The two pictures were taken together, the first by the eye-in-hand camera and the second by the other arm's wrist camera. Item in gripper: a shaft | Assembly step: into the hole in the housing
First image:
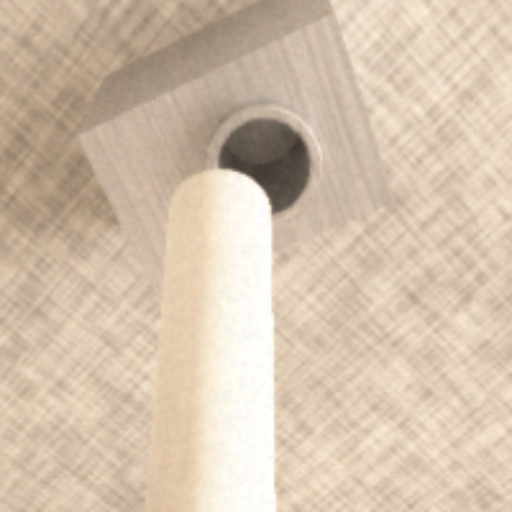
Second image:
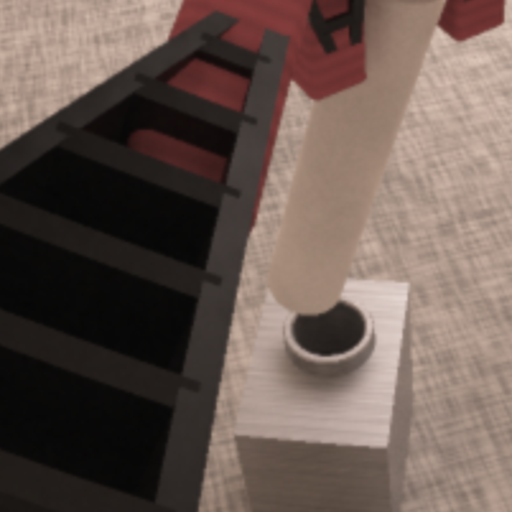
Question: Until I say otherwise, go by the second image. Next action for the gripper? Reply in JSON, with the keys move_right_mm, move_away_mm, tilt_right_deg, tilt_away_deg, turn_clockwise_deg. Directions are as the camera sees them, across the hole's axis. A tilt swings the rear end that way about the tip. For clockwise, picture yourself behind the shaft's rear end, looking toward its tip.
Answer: {"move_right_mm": 3.9, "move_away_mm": 6.1, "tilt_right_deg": -13, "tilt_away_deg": 11, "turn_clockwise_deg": 0}
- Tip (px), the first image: [219, 215]
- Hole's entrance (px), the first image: [263, 169]
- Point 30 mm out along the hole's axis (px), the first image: [268, 230]
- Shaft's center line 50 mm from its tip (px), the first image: [211, 457]
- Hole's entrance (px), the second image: [328, 326]
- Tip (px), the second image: [305, 282]
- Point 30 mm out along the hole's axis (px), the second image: [318, 230]
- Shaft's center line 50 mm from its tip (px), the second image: [352, 127]
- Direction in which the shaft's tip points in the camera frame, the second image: [-0.30, 0.66, 0.69]
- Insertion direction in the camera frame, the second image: [-0.05, 0.79, 0.61]
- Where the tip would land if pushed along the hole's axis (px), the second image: [313, 349]
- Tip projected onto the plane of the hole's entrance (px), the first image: [221, 173]
